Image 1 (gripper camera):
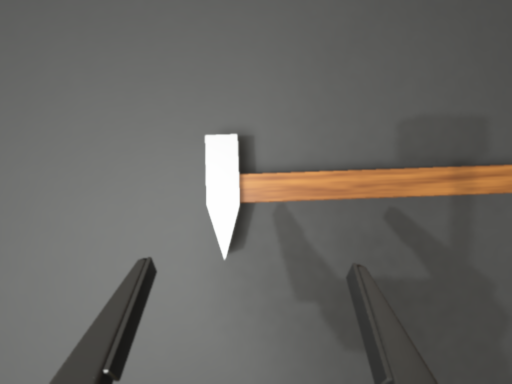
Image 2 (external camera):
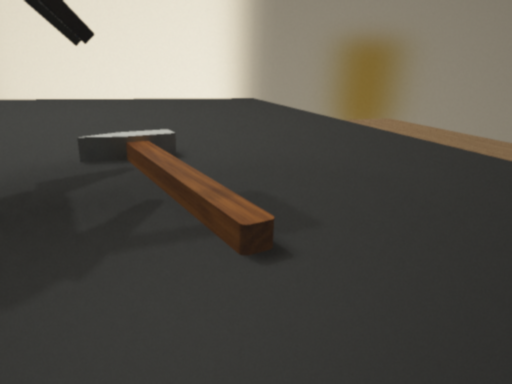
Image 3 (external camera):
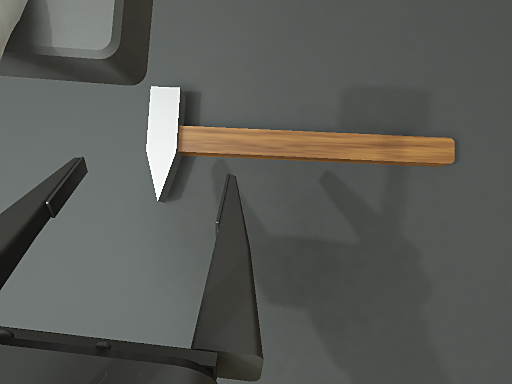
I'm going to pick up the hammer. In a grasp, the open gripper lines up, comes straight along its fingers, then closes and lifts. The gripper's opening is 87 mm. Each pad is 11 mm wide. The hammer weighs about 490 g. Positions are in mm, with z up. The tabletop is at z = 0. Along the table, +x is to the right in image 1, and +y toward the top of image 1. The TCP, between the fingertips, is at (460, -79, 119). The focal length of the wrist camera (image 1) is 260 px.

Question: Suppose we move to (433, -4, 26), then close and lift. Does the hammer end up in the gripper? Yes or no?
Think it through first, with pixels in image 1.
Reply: Open fingertips: (168, 147) and (274, 151)
Their height above the table: 26 mm
Way in: clear.
The fingers overlap it by 6 mm from their tips.
Width at the pads: 25 mm
Once gripped, the pads press on it about 5° from head-on.
Weight: about 490 g
Center of mass: (246, 185)
The pads can hold that.
Answer: Yes
